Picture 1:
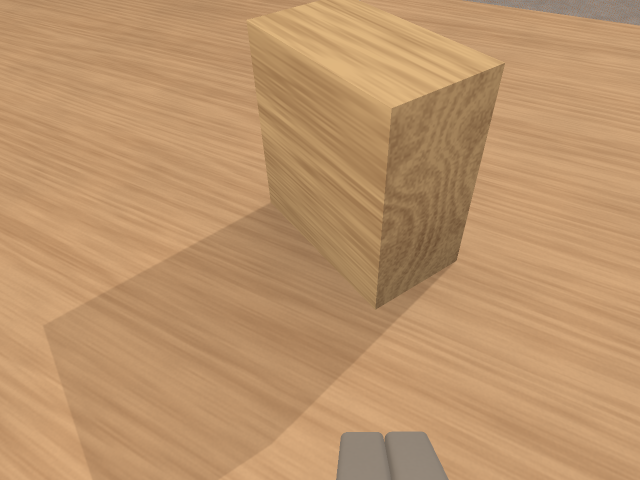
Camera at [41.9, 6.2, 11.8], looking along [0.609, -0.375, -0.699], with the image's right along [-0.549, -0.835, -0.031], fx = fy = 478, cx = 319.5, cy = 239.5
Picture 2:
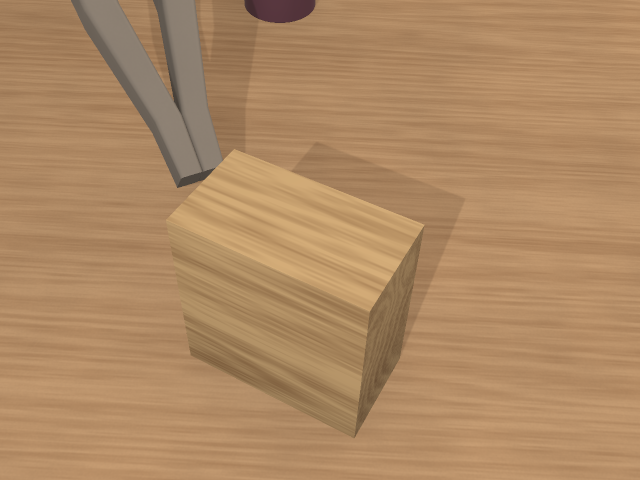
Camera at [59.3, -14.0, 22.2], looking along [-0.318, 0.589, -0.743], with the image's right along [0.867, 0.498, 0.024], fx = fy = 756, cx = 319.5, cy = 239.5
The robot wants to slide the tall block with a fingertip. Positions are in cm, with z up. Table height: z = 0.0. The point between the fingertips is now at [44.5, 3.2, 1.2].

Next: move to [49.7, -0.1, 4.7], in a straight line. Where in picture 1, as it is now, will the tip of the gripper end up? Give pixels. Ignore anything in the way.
[365, 163]

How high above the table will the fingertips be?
4.7 cm

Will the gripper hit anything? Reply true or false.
true
